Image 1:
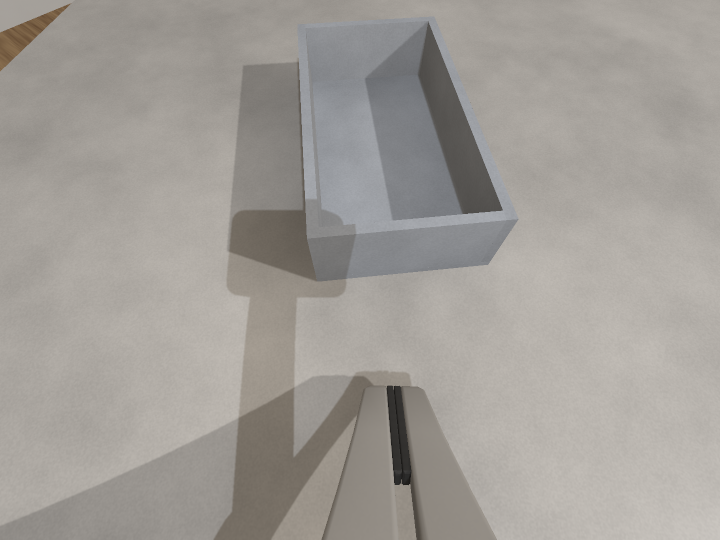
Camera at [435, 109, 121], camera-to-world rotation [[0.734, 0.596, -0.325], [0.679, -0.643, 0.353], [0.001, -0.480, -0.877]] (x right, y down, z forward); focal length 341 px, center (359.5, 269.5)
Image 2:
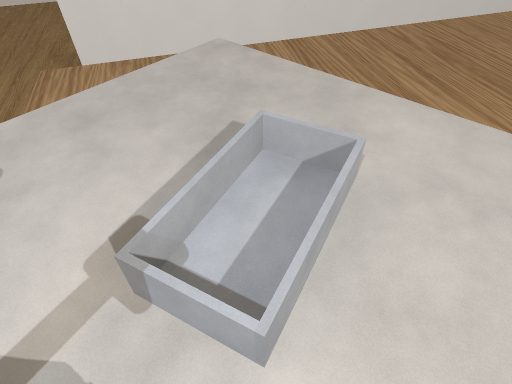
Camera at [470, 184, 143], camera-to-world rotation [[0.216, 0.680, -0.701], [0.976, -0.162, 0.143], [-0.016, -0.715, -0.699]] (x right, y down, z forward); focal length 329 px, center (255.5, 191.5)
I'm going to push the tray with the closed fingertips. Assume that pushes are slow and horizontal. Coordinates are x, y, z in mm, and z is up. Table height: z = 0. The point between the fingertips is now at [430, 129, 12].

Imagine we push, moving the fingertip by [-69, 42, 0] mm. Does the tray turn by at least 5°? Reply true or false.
true

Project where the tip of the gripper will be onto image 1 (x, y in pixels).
[331, 196]

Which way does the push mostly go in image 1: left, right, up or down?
up

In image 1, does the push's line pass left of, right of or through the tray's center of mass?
Left of it

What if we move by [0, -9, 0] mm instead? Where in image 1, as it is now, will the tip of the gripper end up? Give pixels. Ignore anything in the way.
[373, 414]
